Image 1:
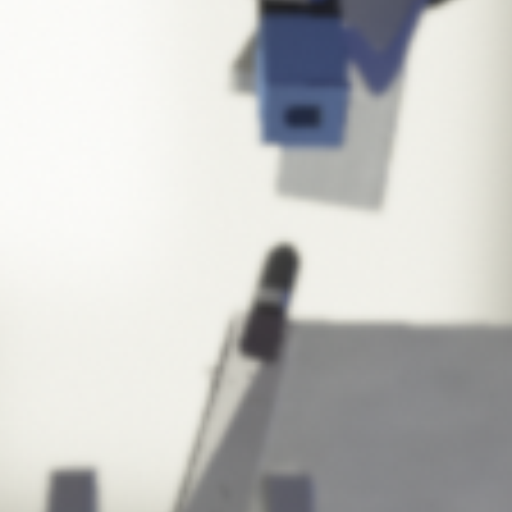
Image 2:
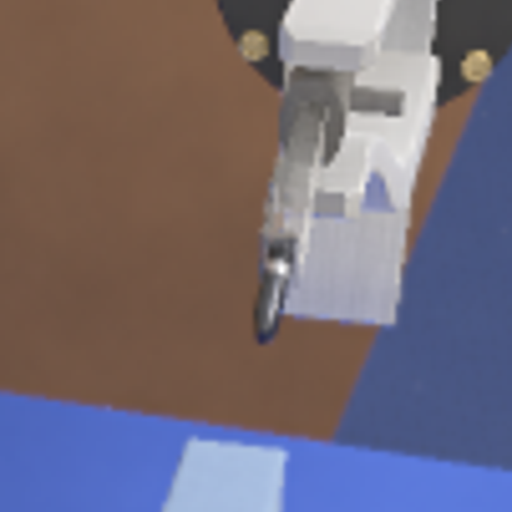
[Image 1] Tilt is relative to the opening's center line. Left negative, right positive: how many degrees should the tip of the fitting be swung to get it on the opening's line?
-12°
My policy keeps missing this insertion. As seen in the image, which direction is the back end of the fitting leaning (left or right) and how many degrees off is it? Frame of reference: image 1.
Left, 12 degrees
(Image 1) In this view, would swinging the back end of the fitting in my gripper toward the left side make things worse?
Yes
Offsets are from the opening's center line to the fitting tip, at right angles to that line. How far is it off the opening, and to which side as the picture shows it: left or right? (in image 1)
2.8 mm to the left
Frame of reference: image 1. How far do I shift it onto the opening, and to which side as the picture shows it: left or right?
2.8 mm to the right
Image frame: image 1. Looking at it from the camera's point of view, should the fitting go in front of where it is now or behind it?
behind
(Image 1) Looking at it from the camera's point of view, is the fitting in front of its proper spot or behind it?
front
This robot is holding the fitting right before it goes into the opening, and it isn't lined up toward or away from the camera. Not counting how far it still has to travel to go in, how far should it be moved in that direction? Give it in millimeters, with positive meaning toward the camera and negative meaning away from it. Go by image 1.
-1.3 mm
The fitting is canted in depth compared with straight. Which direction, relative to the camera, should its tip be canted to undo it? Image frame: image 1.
Toward the camera
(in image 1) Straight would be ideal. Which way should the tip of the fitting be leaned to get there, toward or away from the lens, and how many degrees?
Toward the lens, 2°
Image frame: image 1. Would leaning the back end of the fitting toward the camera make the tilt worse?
Yes
